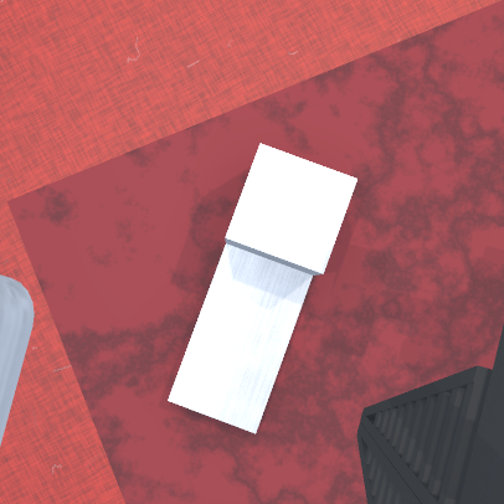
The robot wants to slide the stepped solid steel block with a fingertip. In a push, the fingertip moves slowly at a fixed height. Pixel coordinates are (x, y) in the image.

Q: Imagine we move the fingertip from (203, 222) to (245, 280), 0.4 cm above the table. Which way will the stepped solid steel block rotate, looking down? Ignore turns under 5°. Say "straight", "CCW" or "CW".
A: CCW
